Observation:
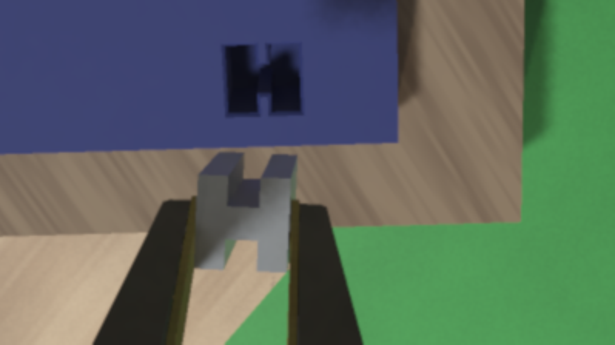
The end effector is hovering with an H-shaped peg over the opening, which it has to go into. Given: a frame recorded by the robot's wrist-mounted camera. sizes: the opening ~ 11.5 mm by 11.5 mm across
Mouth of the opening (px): (263, 79)
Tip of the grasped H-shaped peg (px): (256, 192)
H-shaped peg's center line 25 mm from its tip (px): (243, 220)
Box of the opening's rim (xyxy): [224, 44, 301, 114]
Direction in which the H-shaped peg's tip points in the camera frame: [0.01, 0.06, 1.00]
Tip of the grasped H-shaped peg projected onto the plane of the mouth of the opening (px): (267, 71)
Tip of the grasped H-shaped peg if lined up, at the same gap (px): (251, 202)

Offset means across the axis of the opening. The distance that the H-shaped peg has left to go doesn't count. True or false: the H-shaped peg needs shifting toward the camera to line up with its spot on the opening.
False

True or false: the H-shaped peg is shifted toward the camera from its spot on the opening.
True

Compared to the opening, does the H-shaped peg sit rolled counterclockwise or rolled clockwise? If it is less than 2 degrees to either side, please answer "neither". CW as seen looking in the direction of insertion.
Clockwise

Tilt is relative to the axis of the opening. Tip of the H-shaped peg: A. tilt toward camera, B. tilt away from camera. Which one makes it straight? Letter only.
A

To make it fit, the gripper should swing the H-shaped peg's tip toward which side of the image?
Left

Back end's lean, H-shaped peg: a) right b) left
b
